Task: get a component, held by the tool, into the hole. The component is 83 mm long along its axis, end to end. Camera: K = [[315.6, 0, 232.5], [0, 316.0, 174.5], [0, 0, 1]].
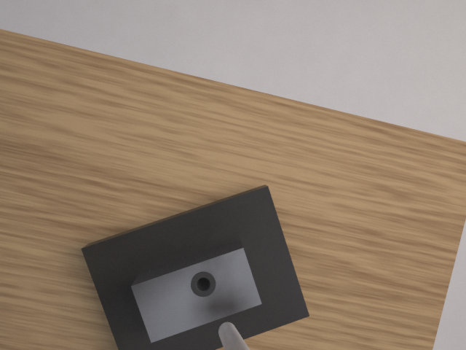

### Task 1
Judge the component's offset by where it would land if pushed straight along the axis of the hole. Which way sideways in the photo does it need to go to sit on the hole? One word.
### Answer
left
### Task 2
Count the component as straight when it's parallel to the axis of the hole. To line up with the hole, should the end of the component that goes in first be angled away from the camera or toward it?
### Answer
toward
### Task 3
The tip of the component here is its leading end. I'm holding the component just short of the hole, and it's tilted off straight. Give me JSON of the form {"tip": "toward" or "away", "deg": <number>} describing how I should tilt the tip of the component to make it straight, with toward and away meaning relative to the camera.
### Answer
{"tip": "toward", "deg": 18}
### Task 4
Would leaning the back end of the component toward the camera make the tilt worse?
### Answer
Yes
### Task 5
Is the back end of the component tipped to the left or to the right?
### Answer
right
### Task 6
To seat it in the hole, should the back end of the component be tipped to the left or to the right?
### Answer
left
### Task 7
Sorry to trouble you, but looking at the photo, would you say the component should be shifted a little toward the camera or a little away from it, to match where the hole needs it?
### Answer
away
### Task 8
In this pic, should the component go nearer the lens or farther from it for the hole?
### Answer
Farther
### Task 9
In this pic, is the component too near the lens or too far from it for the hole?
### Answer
Too near
